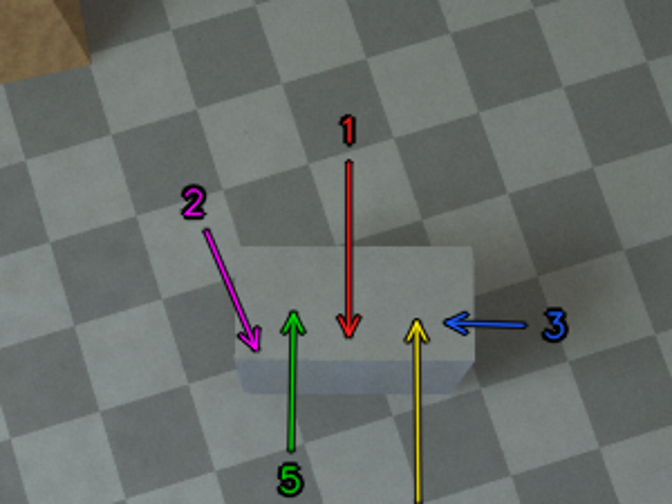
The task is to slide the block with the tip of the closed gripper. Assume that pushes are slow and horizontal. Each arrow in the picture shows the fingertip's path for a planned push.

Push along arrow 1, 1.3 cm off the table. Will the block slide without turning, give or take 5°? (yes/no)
yes

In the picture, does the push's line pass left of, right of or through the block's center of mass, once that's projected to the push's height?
Through it

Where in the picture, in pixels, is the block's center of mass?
(350, 325)

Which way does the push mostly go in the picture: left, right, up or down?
down

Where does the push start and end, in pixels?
From (348, 162) to (348, 335)
